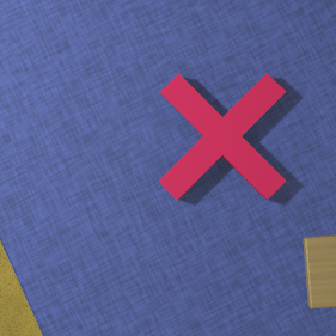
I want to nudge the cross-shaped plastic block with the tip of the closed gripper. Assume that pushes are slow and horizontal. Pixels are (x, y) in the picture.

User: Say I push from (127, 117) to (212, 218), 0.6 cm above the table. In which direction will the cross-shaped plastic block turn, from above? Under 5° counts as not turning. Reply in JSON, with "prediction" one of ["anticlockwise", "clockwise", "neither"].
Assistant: {"prediction": "anticlockwise"}
